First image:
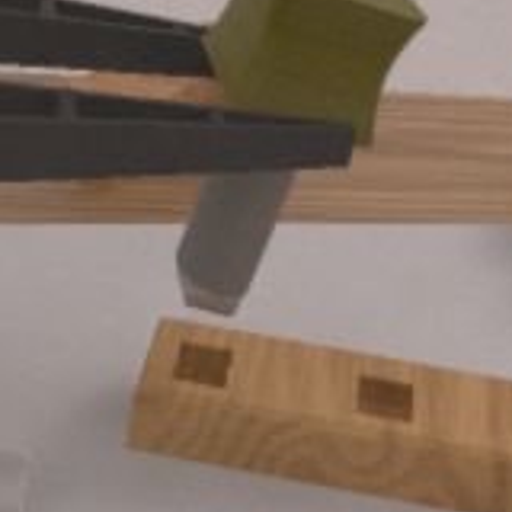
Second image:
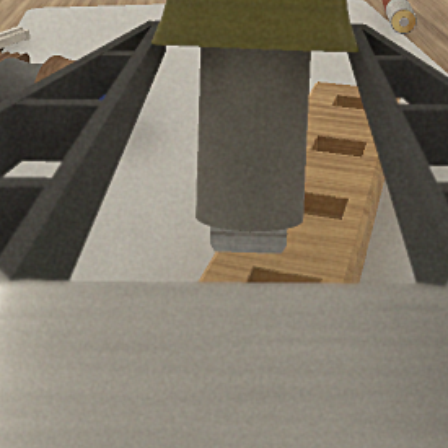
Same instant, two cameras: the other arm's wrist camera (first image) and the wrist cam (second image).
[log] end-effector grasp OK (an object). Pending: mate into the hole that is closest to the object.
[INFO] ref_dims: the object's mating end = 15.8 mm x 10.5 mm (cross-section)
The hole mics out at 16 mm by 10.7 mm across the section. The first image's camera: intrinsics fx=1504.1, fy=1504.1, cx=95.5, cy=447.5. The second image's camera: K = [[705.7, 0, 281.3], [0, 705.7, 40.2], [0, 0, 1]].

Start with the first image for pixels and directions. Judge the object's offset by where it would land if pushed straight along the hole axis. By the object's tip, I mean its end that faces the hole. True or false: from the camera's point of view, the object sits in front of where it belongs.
False
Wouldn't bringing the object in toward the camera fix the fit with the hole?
Yes
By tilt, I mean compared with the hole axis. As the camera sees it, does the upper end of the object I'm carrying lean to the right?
Yes
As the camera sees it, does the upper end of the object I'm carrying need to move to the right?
No
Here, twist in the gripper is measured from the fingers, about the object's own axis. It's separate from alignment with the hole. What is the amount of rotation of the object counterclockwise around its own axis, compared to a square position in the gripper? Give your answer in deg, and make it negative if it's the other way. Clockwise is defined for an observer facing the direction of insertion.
0
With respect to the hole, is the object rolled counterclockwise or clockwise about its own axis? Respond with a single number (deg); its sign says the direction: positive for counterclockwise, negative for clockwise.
15
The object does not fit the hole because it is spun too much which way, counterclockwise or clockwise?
counterclockwise
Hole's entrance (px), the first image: (202, 363)
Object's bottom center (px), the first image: (202, 294)
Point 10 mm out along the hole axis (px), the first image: (210, 318)
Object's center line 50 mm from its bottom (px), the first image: (297, 58)
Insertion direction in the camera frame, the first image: [-0.11, 0.85, 0.52]
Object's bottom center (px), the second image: (248, 243)
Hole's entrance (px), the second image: (281, 287)
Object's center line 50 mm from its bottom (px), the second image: (257, 10)
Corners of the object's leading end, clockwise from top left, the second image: (217, 234), (280, 236), (281, 253), (214, 251)
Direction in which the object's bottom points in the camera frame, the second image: [-0.04, 0.99, 0.11]
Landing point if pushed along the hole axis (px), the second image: (248, 289)
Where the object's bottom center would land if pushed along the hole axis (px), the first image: (194, 346)
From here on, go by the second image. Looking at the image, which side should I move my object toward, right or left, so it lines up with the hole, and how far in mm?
Right, 7 mm
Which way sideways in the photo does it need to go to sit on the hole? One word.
right
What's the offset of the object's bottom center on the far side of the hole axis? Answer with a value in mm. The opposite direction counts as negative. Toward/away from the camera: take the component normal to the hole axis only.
-1
